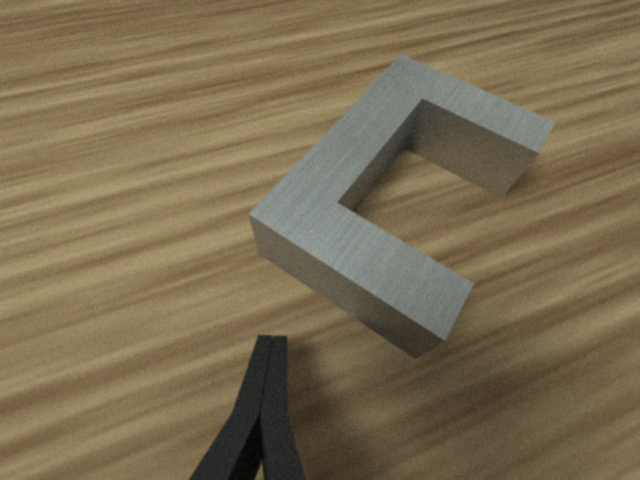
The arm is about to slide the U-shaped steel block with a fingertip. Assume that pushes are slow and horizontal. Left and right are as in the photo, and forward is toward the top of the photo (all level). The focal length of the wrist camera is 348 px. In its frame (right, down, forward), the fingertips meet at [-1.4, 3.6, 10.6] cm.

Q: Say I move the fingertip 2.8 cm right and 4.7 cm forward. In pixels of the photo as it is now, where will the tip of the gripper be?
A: [356, 228]

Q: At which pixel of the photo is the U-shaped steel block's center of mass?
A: [390, 178]

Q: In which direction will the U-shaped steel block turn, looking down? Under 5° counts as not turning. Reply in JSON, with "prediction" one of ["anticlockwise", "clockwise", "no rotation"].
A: {"prediction": "no rotation"}

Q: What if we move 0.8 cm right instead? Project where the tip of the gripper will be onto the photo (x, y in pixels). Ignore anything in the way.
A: [300, 359]

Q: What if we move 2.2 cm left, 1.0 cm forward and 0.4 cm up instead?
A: [203, 323]
